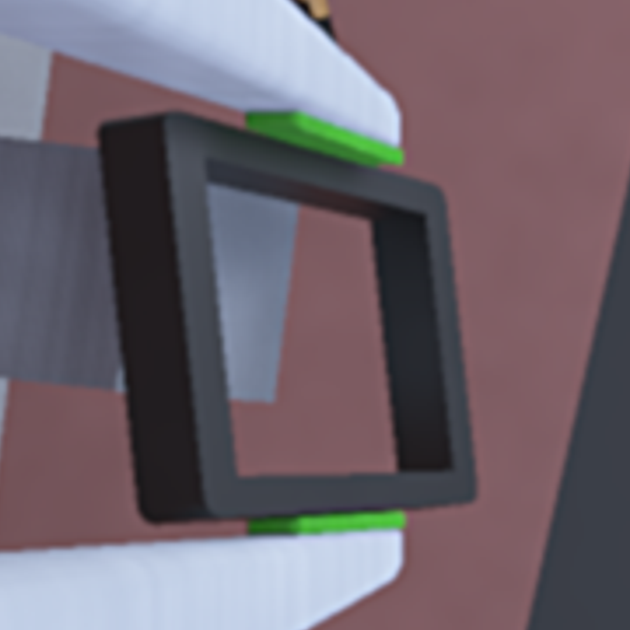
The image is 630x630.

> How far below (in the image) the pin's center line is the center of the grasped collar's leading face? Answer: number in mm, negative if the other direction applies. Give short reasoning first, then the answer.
Leading end at (279, 338), pin at (215, 287)
Gap along the axis ≈ 6.3 mm
Pushed straight on, it lands at (210, 330)
Its miss has a component of 43.5 px toward the bottom of the picture
Scale that way ≈ 10.53 px/mm
Offset = 43.5 / 10.53 = 4.1 mm
=> +4.1
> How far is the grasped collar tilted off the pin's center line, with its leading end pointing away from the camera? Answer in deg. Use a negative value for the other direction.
+8
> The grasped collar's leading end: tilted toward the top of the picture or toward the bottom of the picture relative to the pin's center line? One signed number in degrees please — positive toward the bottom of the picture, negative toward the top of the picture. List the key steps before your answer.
Leading end at (279, 338)
10 mm back along its center line: (378, 325)
If it were straight, that would be at (388, 350)
The difference has a component of 24.3 px toward the top of the picture
At about 10.49 px/mm, that's 24.3 / 10.49 = 2.3 mm
Its tail end leans asin(2.3 / 10) = 13° that way, so its leading end points toward the bottom of the picture
=> +13
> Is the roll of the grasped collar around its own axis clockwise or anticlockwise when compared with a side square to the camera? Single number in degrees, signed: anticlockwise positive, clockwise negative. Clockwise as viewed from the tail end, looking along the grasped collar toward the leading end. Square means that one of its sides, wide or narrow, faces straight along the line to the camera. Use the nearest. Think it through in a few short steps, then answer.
Across its leading end, its midline runs from (260, 160) to (298, 517)
Square to the camera, that would run from (232, 156) to (324, 513)
So it's rolled about 11° clockwise
=> -11
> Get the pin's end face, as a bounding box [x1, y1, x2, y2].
[116, 153, 299, 402]
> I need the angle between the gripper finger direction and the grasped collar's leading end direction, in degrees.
84
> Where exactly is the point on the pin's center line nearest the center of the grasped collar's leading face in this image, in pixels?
(284, 295)
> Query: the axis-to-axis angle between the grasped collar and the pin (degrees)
16
